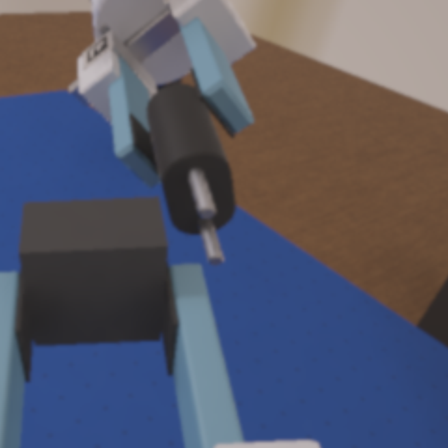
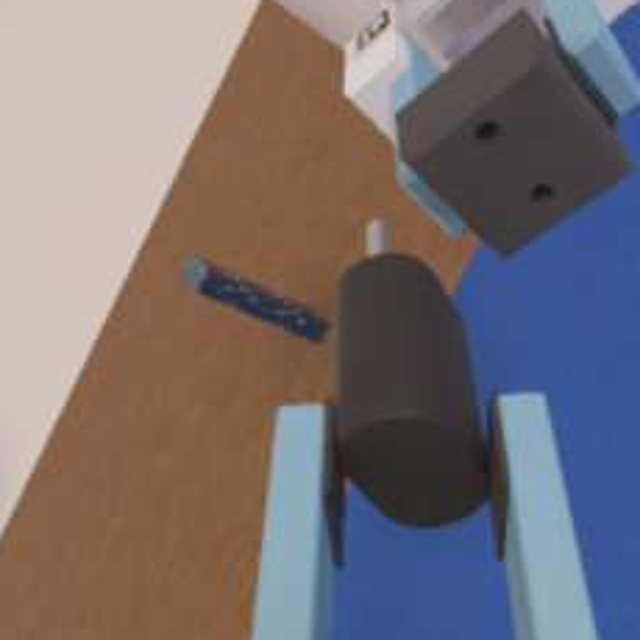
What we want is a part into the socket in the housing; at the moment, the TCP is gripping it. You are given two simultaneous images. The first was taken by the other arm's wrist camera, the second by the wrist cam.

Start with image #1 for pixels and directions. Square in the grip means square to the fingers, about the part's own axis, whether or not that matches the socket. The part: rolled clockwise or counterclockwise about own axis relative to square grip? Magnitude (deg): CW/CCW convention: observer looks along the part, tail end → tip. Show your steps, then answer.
Across its tip, its midline runs from (204, 240) to (219, 236)
Square in the fingers, that would run from (205, 242) to (218, 234)
So it's rolled about 25° counterclockwise
So: counterclockwise, 25 degrees

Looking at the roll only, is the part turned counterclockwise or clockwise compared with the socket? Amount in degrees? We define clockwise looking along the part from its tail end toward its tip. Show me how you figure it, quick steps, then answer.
Across its tip, its midline runs from (204, 240) to (219, 236)
Matched to the socket, that would run from (204, 239) to (219, 238)
So it's rolled about 14° clockwise
So: clockwise, 14 degrees
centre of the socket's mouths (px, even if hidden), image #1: (93, 242)
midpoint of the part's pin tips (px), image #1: (212, 238)
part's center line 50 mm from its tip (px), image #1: (183, 140)
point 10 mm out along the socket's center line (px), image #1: (92, 218)
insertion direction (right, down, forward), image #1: [0.03, 0.69, -0.73]
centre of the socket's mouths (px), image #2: (515, 165)
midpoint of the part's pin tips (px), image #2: (397, 258)
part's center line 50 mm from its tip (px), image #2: (412, 429)
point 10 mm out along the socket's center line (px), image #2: (523, 192)
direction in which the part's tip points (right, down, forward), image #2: [-0.07, -0.69, 0.72]
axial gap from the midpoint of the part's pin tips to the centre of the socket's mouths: 0.5 mm
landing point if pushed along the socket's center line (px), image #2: (397, 257)
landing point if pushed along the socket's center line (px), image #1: (212, 239)

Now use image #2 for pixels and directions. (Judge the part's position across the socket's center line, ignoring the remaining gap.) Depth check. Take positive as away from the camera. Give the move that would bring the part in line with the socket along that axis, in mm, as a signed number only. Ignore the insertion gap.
-17.8

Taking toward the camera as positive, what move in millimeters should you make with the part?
17.8 mm
